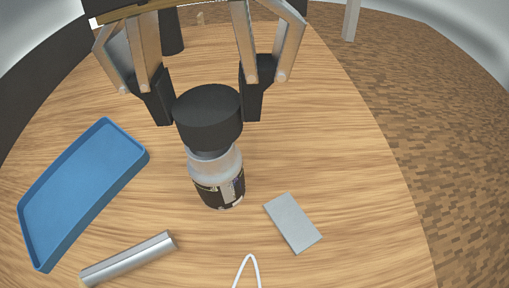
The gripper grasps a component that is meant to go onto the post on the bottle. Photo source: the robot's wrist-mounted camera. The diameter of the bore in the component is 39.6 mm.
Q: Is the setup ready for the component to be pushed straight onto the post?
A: Not yet. Shift the component 4.1 mm to the left and 1.5 mm away from the viewer. Then push it straight on.
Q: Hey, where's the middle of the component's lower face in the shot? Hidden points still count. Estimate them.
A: x=211, y=127
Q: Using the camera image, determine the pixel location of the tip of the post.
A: x=208, y=140
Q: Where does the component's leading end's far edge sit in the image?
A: x=206, y=108
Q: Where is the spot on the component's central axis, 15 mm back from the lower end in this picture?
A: x=207, y=110
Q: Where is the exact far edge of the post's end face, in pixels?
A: x=204, y=124
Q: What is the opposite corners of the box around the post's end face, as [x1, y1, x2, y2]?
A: [184, 123, 232, 160]
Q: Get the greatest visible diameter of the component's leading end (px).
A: 64 px
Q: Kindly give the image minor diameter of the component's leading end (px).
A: 43 px
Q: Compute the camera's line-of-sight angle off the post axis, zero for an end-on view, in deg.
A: 44°
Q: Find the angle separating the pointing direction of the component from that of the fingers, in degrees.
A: 2°
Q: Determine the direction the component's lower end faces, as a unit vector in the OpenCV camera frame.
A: [0.03, 0.67, 0.74]
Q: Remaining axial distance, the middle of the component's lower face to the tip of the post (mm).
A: 13.8 mm
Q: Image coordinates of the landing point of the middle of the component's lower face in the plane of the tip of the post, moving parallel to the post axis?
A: x=214, y=140
